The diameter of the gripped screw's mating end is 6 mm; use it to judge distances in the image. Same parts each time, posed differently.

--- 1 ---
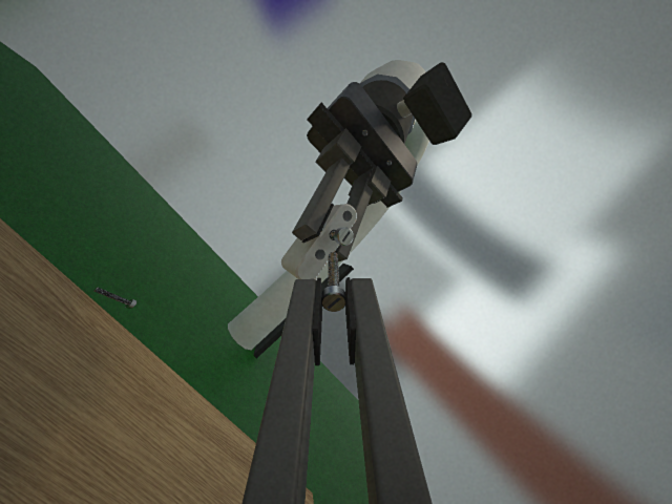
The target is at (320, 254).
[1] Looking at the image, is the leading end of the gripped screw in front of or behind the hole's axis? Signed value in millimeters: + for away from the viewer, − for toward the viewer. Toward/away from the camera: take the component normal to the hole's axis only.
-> 1
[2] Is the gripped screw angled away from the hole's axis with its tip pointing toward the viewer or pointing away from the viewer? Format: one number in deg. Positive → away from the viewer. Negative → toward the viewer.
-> 17
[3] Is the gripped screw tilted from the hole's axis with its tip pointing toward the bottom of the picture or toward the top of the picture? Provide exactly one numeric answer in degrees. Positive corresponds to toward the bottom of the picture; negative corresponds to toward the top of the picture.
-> -28

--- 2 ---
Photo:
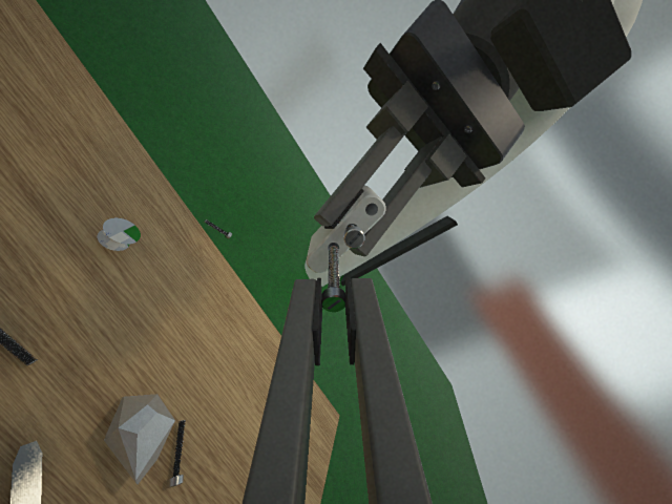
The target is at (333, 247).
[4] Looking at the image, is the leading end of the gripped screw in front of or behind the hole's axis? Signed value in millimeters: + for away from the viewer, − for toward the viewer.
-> -1
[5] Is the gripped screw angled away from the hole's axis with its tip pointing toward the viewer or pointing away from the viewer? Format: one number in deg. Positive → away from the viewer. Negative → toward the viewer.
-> -12
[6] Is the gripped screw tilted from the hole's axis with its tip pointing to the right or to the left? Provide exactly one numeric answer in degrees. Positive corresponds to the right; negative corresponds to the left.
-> 1

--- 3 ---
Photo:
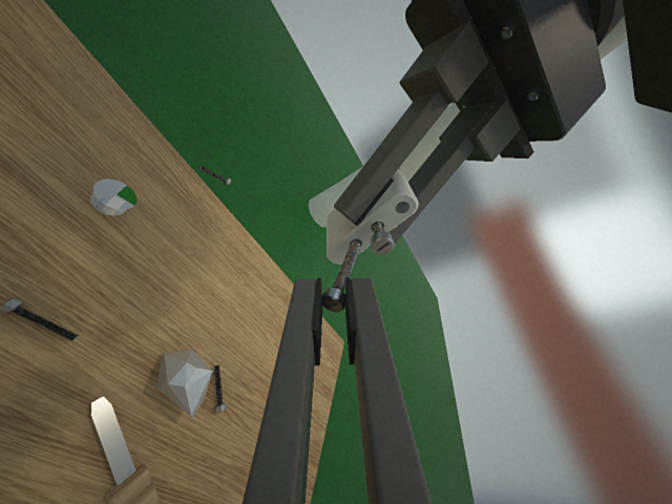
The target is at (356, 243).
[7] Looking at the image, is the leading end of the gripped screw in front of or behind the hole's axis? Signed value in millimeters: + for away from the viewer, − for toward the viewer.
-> 0
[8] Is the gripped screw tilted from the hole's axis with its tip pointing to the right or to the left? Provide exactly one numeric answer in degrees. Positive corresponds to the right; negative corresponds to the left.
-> 19

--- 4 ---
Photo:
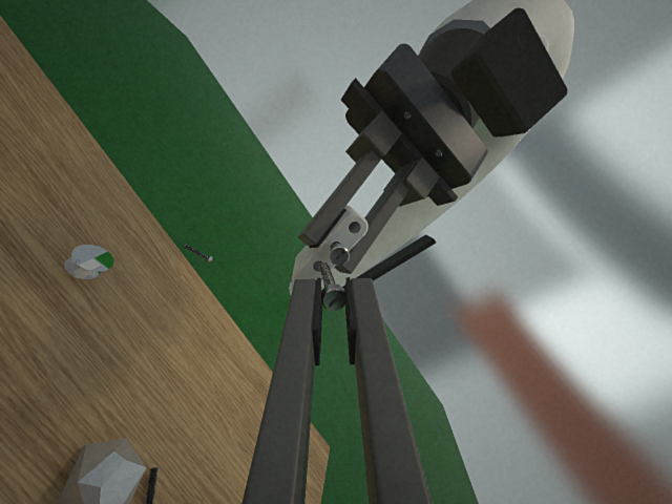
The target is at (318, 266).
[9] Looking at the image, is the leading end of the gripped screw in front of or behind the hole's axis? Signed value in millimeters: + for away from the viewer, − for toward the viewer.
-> 0
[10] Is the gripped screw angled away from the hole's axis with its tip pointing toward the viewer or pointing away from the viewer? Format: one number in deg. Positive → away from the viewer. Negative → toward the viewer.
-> 1
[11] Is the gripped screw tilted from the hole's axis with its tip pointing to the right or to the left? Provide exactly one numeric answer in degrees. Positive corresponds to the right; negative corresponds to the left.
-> -3

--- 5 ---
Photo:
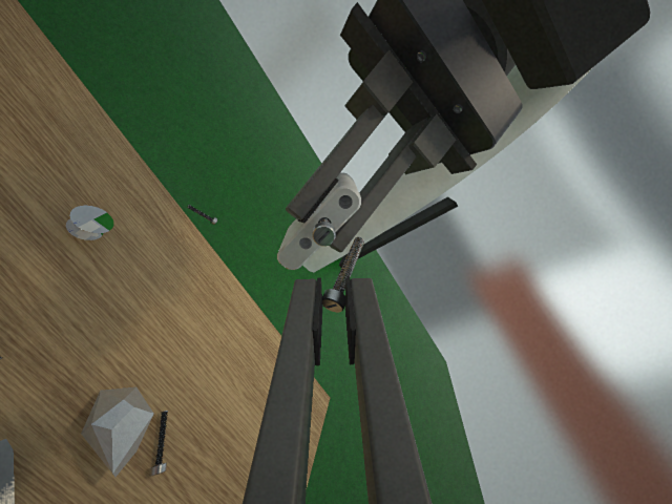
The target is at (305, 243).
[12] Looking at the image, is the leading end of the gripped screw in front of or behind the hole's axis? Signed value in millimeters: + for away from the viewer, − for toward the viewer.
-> -2
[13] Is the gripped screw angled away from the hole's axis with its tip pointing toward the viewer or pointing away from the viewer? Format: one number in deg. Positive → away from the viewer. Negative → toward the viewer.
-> -22
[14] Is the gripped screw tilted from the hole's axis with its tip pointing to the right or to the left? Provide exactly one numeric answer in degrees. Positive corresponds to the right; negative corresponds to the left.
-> 22

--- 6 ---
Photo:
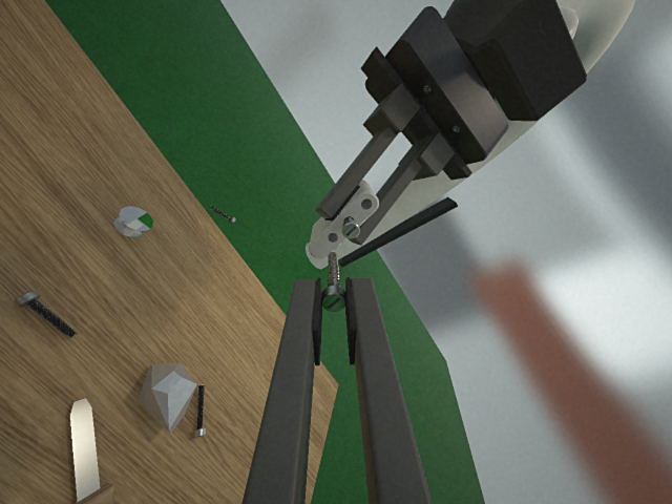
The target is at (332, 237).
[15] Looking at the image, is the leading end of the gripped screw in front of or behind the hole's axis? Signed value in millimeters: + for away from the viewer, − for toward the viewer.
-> 0
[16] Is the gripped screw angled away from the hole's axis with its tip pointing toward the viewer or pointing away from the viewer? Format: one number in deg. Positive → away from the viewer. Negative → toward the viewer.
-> 0
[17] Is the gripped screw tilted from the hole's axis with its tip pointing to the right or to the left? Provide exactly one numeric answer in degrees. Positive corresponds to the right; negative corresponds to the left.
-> 0

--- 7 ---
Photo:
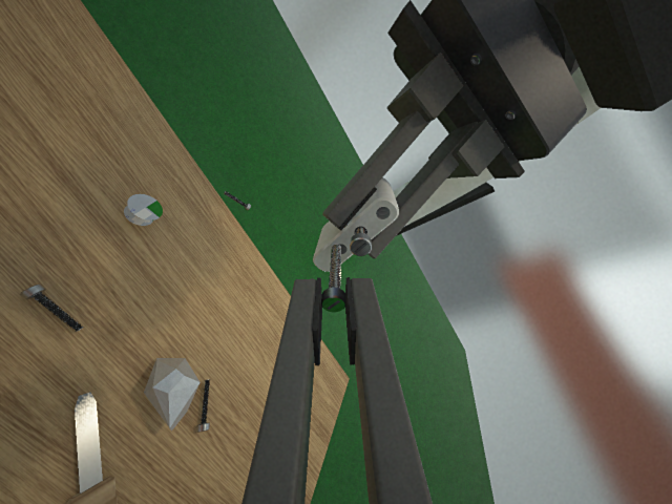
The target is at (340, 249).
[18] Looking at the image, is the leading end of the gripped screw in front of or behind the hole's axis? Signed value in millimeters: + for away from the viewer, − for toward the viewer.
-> -1
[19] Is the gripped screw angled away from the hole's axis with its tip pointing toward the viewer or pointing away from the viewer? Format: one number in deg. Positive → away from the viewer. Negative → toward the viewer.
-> -4
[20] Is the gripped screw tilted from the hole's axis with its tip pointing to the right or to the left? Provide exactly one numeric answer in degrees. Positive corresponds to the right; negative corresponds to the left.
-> -4

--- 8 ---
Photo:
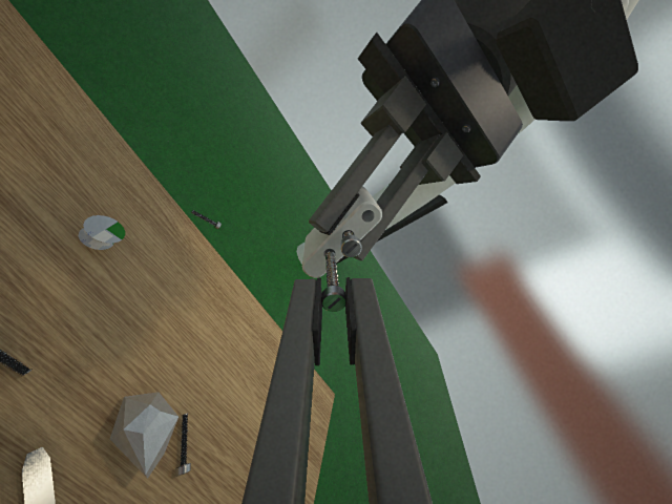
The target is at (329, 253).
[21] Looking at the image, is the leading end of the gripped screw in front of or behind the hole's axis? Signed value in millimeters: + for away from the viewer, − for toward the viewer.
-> -1
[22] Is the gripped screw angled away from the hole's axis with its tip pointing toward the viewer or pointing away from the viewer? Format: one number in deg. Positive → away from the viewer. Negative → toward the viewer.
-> 0
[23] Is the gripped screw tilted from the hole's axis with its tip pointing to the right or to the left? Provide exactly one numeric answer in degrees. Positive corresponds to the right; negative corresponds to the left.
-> 0
